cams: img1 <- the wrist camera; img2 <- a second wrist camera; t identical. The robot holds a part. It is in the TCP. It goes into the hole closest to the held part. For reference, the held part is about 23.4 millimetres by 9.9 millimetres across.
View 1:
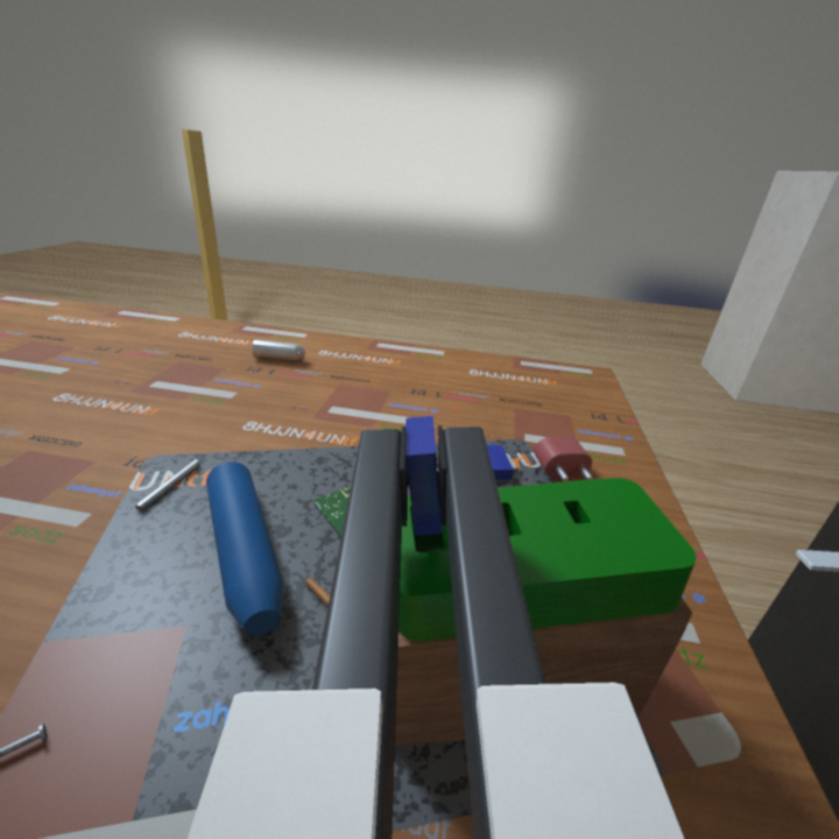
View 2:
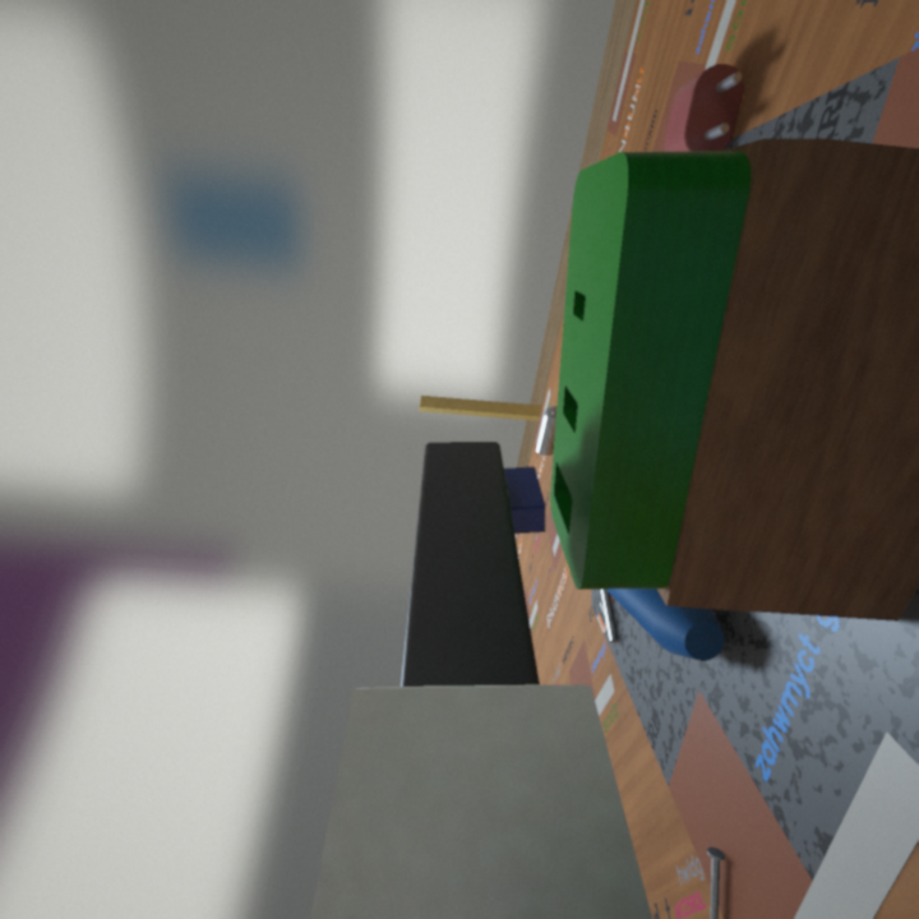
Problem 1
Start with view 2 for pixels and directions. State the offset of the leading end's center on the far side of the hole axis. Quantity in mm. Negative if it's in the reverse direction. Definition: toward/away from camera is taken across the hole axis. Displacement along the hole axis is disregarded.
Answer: 0.3
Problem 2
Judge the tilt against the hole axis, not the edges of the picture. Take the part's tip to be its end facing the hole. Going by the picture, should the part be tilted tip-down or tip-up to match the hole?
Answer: tip-down
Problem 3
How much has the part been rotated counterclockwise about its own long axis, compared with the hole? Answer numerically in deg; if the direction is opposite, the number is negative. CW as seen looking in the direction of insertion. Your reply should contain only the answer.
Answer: -6
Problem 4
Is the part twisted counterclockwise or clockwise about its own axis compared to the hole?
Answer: Clockwise
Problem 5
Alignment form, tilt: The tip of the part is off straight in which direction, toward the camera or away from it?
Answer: The tip is off straight by 2° toward the camera.
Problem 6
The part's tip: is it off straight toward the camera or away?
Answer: Toward, by 2°.
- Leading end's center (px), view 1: [427, 511]
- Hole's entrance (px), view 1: [429, 525]
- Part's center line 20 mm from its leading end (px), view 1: [423, 468]
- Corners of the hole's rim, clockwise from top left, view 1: [409, 504], [441, 501], [452, 549], [415, 553]
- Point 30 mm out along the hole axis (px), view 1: [427, 460]
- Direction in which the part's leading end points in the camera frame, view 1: [0.09, 0.86, 0.50]
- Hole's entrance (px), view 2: [562, 496]
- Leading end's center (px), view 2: [539, 497]
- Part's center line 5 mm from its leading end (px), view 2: [523, 498]
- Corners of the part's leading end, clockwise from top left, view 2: [534, 465], [546, 506], [545, 533], [534, 490]
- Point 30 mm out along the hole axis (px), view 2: [466, 497]
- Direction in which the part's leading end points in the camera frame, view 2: [1.00, -0.06, -0.02]
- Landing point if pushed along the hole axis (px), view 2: [562, 497]
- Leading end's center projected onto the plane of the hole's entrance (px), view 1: [428, 525]
